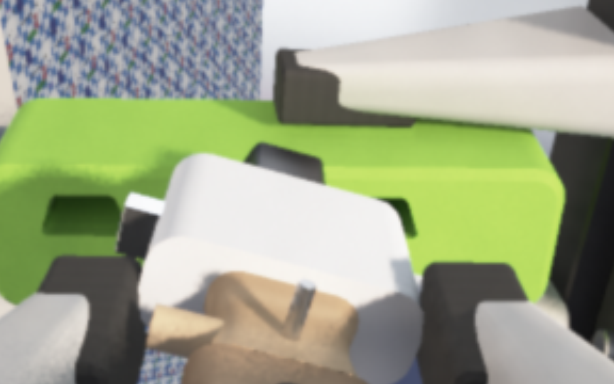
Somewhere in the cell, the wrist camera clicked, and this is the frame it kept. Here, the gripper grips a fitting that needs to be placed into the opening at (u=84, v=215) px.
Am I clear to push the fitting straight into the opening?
No. Tilt the fitting's tail end 2 degrees right and 6 degrees farther from the camera, pivoting on its leading end. Roll it 15 degrees counterclockwise, as seen from its tail end. Shift the fitting 22.3 mm left and 14.5 mm farther from the camera. Then push it straight in.

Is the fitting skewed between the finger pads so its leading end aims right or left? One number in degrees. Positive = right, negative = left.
0
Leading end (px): [283, 171]
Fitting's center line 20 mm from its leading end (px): [282, 242]
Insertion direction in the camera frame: [0.00, -0.57, 0.82]
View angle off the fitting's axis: 19 degrees
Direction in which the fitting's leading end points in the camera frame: [0.02, -0.47, 0.88]
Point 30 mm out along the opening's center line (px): [38, 358]

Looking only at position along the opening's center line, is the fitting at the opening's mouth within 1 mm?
No
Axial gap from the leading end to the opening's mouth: 8.1 mm
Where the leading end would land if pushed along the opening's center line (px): [282, 141]
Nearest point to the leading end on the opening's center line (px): [73, 248]
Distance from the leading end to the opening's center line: 26.6 mm
